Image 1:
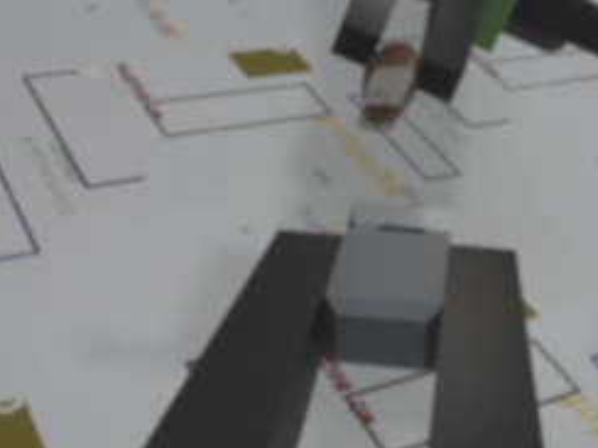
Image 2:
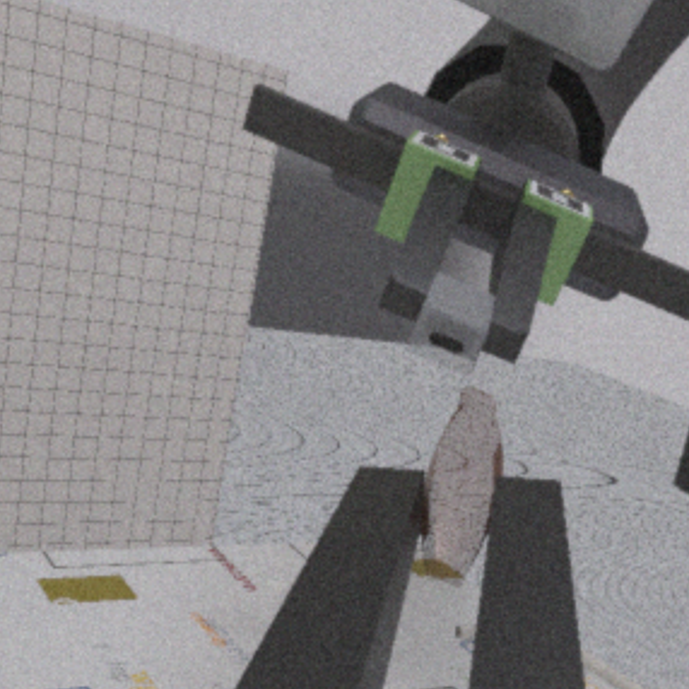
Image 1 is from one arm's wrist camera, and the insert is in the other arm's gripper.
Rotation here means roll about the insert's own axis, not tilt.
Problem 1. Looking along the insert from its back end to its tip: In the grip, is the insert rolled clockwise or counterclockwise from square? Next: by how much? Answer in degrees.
21 degrees clockwise
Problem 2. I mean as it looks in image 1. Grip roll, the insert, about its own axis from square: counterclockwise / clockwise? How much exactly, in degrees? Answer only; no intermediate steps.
21 degrees counterclockwise
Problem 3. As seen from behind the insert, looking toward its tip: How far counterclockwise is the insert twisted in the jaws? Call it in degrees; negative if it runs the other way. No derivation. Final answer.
-21
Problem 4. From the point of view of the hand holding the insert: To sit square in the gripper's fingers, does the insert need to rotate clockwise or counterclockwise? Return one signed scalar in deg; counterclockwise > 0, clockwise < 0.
+21
